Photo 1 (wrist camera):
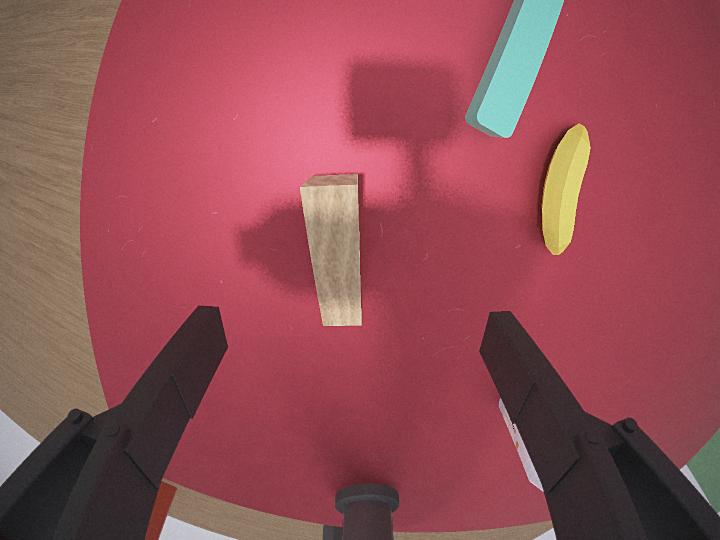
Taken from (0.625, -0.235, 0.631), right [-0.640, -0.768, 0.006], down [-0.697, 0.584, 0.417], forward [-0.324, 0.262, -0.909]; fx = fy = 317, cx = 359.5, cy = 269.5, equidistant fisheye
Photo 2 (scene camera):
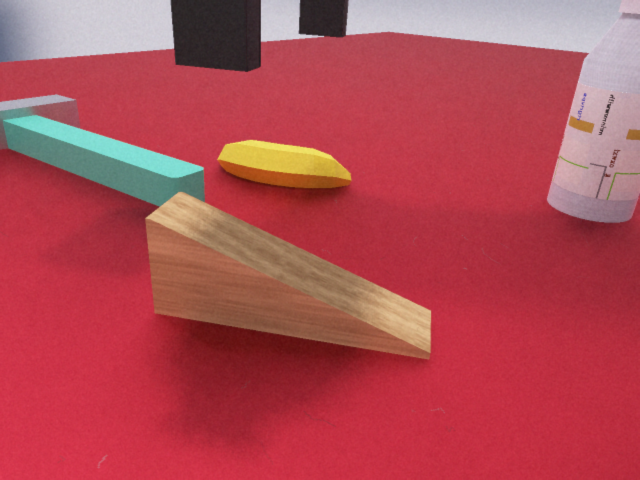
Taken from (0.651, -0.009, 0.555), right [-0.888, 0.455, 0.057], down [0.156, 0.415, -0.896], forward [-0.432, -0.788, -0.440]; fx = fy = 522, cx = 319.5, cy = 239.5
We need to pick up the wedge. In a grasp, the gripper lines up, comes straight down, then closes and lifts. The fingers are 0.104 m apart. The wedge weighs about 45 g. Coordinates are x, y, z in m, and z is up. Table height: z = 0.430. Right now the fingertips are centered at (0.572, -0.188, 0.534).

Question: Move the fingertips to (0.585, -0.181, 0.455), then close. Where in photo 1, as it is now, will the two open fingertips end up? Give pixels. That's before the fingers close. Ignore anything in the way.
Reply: (248, 245) and (418, 248)

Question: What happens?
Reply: It's held firmly, and lifts cleanly.
